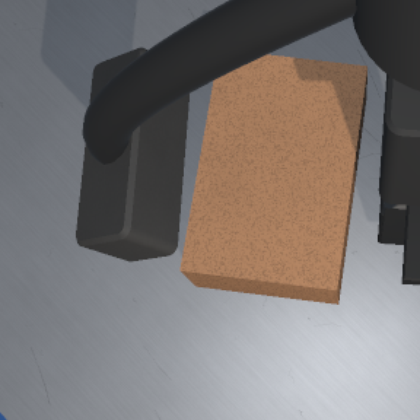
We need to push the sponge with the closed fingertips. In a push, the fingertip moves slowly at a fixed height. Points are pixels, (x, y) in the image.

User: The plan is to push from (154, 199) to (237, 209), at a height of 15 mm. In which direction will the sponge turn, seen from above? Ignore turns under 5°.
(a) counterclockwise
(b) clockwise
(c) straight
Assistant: a
